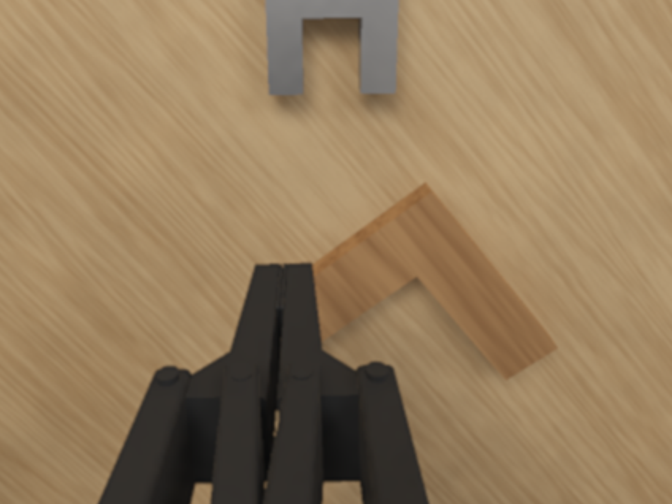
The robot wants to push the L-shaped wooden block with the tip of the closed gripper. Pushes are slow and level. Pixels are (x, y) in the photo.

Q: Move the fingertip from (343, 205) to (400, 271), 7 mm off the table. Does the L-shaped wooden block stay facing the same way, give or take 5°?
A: Yes.
